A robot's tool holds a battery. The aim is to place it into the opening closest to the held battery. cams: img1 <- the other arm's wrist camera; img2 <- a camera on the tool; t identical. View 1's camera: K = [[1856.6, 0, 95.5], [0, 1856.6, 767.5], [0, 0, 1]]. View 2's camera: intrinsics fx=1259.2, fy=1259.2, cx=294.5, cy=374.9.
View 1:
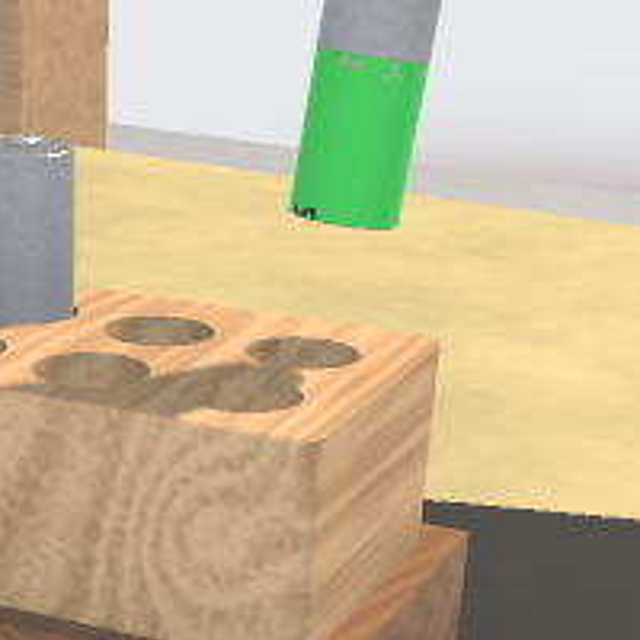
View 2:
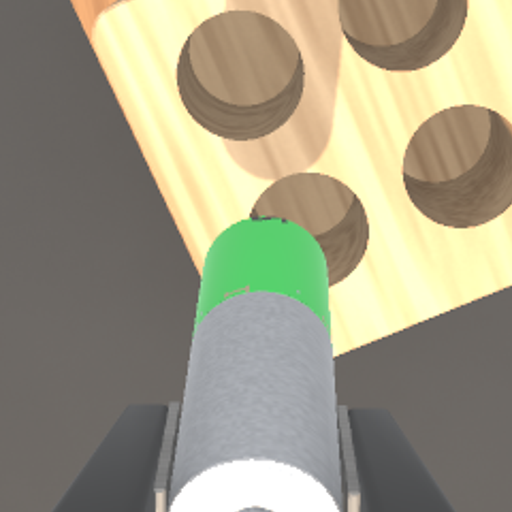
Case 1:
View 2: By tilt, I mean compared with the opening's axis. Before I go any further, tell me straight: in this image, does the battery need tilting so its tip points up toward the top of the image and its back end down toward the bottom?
No

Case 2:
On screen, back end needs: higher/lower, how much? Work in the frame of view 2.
Higher, 8°

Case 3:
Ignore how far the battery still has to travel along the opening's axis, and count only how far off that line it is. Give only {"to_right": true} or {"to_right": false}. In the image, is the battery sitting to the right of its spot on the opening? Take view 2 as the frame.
{"to_right": false}
